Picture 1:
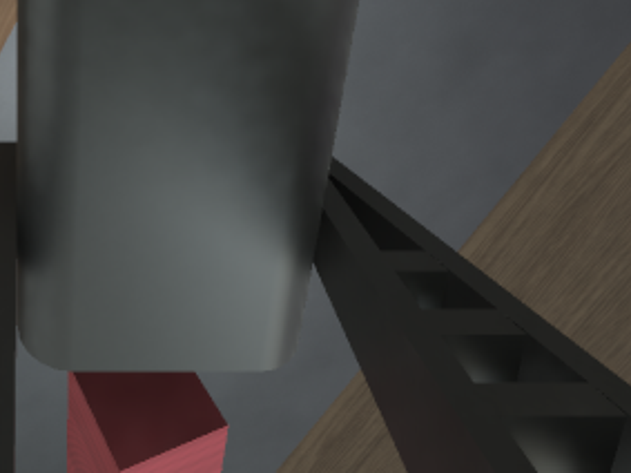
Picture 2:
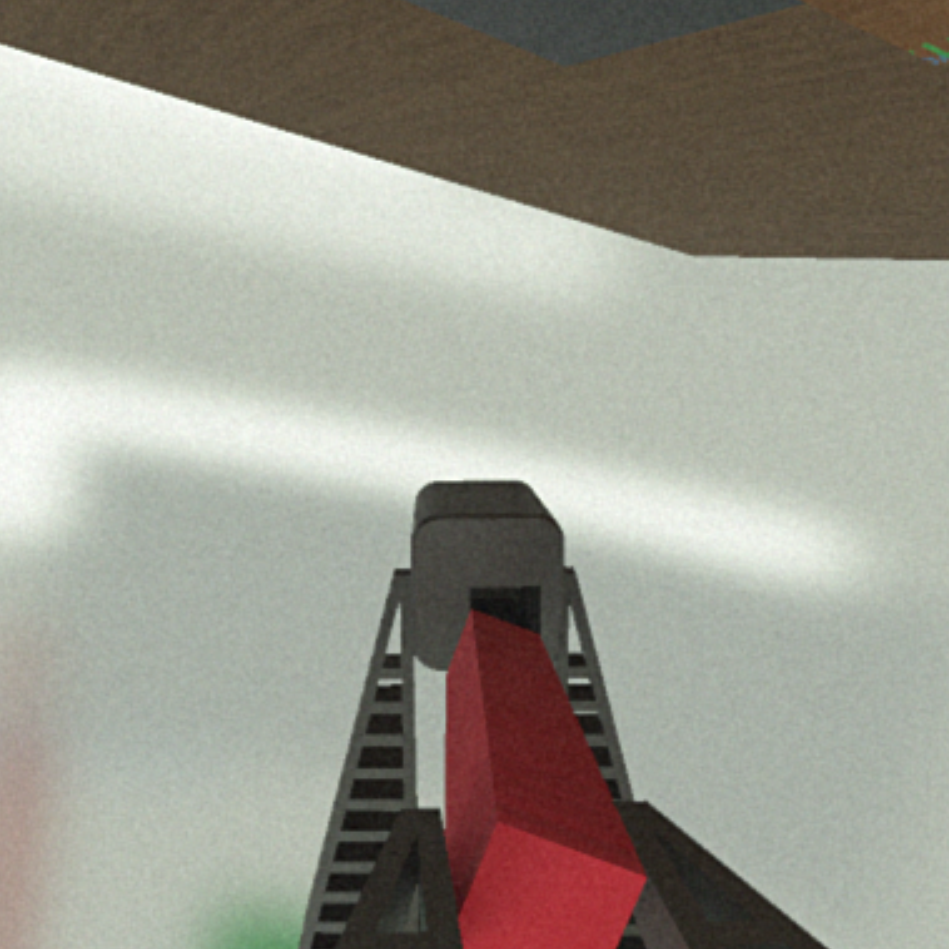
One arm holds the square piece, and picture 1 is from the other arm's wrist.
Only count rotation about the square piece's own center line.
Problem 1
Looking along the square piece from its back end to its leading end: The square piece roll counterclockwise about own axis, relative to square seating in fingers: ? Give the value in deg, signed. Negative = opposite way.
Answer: -21

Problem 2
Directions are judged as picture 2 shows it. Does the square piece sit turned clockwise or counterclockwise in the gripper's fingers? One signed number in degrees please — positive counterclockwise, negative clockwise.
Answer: -21

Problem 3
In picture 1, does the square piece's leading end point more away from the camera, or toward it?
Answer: Toward

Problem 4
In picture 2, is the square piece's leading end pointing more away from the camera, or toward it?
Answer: Away

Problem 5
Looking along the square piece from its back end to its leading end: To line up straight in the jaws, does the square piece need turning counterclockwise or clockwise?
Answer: Counterclockwise
